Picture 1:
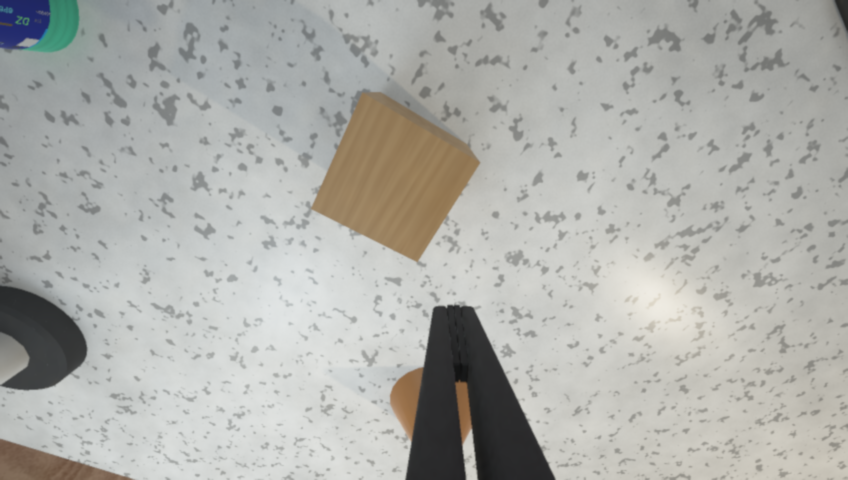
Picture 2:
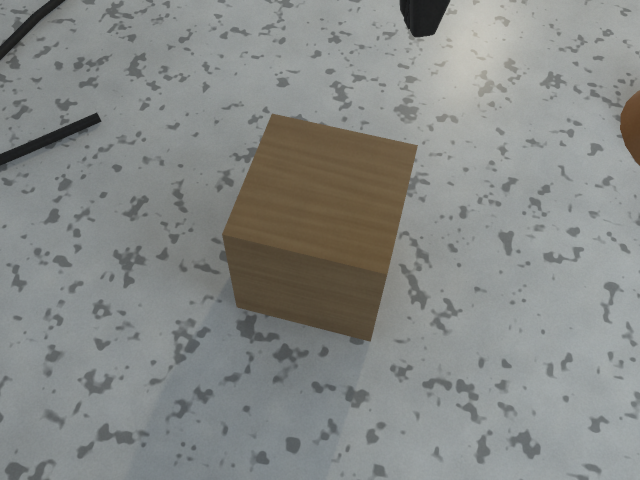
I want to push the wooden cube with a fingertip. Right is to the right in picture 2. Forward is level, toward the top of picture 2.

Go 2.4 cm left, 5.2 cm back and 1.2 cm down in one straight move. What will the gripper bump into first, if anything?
Nothing
